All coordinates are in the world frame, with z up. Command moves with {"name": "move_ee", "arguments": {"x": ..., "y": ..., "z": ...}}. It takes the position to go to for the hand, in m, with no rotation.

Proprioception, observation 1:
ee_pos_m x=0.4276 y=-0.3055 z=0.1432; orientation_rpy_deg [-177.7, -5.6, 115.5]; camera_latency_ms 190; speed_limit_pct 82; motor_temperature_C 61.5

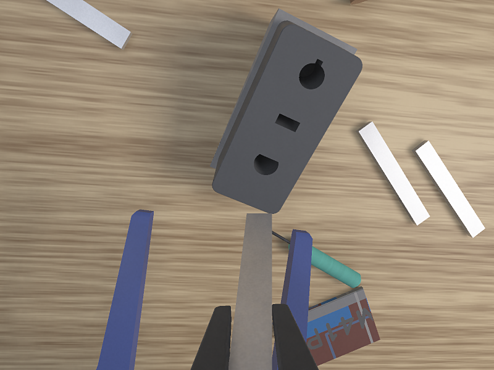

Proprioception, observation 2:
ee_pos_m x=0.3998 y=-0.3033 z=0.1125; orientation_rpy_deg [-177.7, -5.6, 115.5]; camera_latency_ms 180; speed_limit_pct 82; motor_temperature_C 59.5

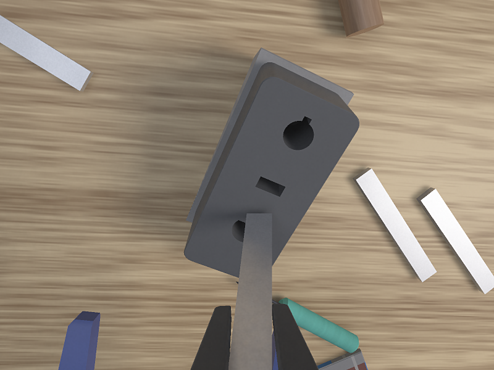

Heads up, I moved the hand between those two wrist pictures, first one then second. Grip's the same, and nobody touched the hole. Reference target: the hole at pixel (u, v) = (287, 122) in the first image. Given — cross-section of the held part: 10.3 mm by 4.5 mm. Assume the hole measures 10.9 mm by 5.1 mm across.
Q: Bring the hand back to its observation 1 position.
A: {"name": "move_ee", "arguments": {"x": 0.4276, "y": -0.3055, "z": 0.1432}}
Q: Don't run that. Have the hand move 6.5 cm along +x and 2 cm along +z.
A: {"name": "move_ee", "arguments": {"x": 0.4648, "y": -0.3033, "z": 0.1325}}
